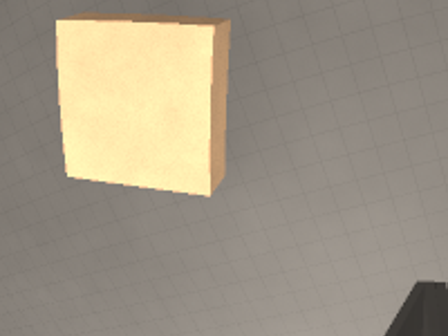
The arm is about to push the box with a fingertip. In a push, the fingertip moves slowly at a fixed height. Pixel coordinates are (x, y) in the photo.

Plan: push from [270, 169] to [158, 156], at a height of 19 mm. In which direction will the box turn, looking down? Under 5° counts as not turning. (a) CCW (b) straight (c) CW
c
